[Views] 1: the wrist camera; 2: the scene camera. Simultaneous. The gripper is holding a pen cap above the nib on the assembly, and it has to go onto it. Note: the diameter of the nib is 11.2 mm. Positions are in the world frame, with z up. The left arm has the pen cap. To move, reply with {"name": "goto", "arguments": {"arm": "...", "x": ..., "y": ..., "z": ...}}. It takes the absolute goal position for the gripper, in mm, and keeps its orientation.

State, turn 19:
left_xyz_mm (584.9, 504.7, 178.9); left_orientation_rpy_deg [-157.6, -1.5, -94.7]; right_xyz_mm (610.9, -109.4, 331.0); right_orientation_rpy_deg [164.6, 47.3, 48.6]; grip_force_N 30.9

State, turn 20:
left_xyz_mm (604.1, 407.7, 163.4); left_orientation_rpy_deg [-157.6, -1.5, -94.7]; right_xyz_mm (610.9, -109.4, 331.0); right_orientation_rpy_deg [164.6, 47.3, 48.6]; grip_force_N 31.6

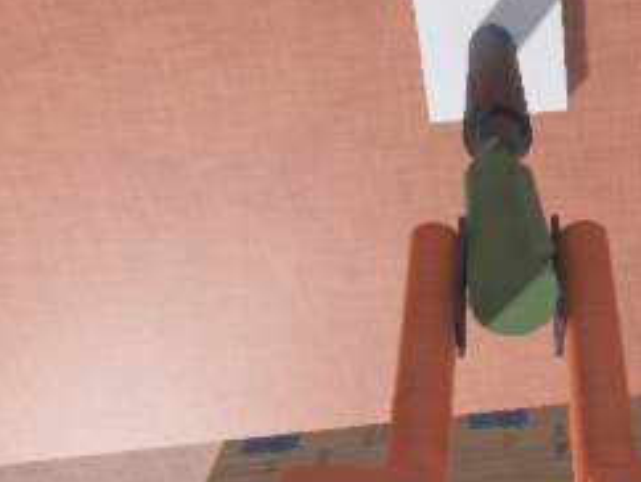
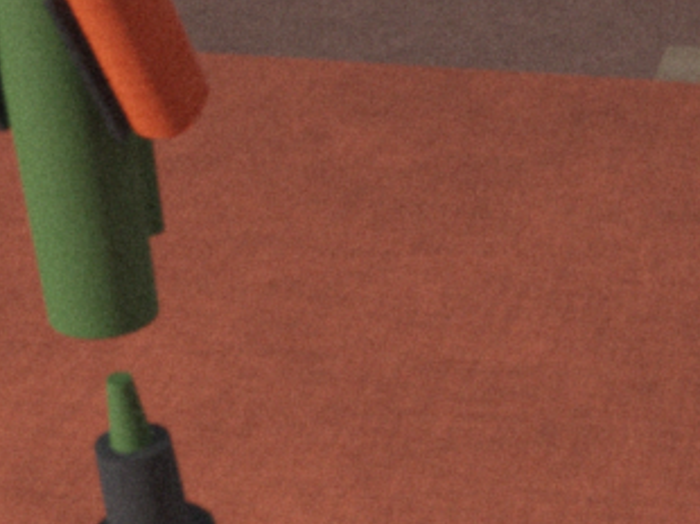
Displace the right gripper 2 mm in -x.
{"name": "goto", "arguments": {"arm": "right", "x": 608.9, "y": -109.4, "z": 331.0}}

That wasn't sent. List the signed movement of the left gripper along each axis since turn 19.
(19.2, -97.0, -15.5)
